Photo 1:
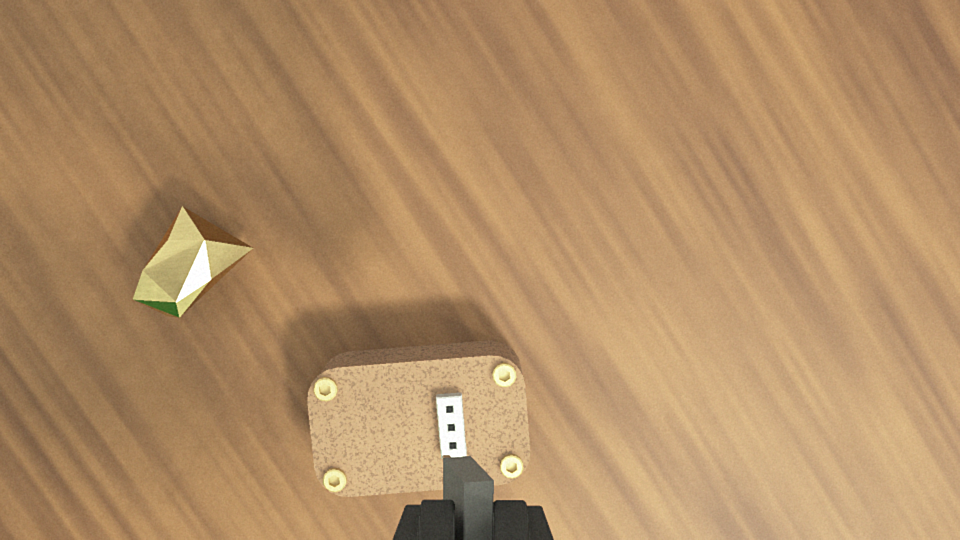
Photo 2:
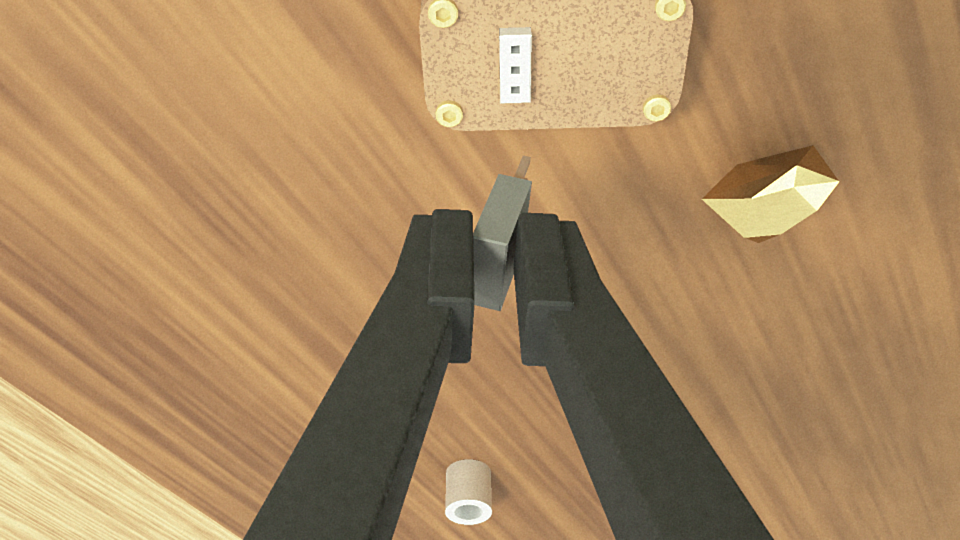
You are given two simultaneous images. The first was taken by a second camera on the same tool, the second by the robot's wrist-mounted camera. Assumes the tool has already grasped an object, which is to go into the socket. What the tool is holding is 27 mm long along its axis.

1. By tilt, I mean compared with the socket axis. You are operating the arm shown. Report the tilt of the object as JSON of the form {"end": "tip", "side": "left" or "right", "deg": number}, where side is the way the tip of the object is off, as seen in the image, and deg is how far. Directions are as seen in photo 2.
{"end": "tip", "side": "right", "deg": 16.3}

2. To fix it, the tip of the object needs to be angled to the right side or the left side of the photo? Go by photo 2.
It needs to be angled to the left side.

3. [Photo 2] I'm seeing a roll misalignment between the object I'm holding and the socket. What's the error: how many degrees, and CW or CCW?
5.1° CW

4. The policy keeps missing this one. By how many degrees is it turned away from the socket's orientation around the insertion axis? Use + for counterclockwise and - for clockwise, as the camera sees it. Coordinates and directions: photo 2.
-5.1°
